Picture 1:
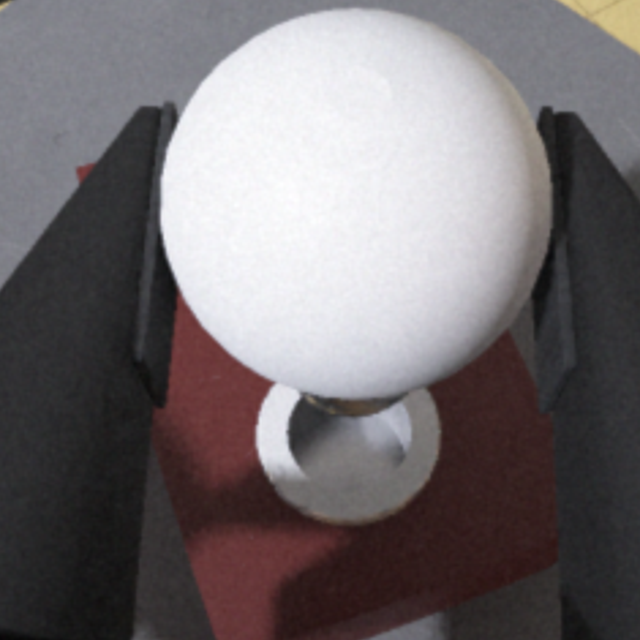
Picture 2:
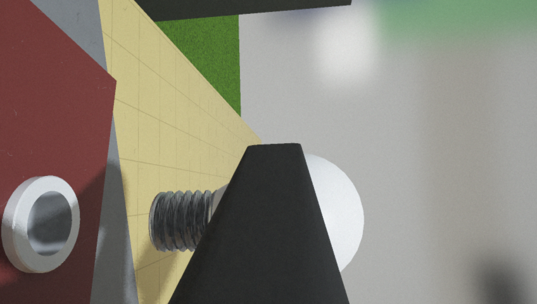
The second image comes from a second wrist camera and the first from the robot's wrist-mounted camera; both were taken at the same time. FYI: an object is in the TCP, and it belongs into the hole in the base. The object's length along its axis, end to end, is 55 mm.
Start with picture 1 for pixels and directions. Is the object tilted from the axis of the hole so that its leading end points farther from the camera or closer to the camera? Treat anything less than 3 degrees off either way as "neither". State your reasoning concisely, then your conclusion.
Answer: If it were straight, the object would be seen about 21° from end-on
It's seen about 21° from end-on
Its tail end leans 21 - 21 = 0°
So: neither

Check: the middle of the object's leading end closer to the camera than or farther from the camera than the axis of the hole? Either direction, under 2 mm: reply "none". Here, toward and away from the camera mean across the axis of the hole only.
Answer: none

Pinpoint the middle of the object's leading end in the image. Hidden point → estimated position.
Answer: (353, 355)

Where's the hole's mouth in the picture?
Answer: (348, 432)

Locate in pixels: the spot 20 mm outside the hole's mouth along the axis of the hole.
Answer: (349, 388)

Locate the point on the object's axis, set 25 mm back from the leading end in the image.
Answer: (355, 266)

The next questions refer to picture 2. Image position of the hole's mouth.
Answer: (51, 223)

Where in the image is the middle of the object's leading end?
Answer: (160, 221)

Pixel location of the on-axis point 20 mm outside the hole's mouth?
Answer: (117, 221)

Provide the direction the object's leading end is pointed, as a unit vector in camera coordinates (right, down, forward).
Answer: [-0.99, 0.04, 0.11]

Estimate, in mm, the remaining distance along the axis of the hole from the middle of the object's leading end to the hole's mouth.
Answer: 32.4 mm

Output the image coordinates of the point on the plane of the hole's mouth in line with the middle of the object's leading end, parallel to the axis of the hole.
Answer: (52, 223)

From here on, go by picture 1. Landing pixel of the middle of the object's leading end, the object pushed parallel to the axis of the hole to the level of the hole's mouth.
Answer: (352, 432)
